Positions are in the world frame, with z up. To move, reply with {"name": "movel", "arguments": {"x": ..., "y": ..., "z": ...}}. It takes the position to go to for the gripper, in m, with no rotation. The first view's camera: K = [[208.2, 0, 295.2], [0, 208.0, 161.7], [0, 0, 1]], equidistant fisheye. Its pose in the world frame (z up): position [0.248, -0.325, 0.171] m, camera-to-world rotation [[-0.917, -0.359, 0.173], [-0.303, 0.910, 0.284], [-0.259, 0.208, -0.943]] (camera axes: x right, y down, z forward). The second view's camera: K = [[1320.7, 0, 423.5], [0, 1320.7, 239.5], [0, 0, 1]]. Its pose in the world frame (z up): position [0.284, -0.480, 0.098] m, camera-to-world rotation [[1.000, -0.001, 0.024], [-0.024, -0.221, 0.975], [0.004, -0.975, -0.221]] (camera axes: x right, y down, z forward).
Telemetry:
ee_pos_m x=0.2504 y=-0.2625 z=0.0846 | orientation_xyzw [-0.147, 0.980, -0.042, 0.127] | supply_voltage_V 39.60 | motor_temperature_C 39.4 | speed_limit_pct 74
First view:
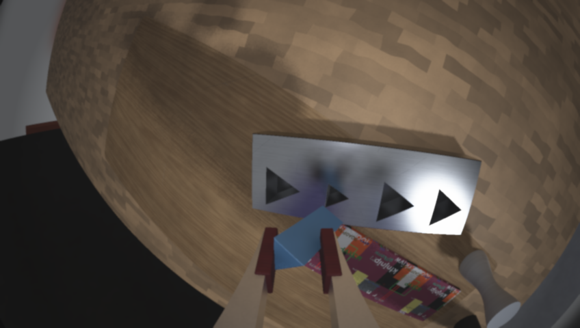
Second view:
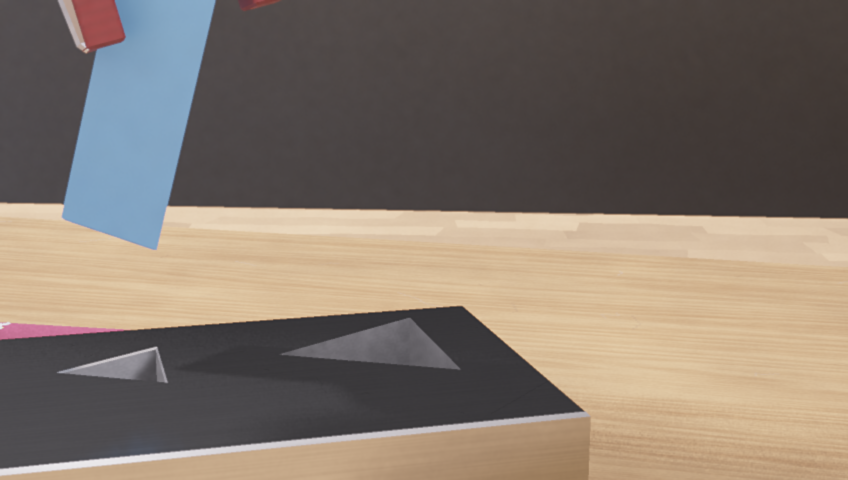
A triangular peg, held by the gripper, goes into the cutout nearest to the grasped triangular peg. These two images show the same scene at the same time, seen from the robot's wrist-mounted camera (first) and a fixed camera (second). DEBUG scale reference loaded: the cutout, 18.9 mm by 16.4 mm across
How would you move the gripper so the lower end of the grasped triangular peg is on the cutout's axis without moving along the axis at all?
{"name": "movel", "arguments": {"x": 0.2519, "y": -0.2698, "z": 0.0846}}
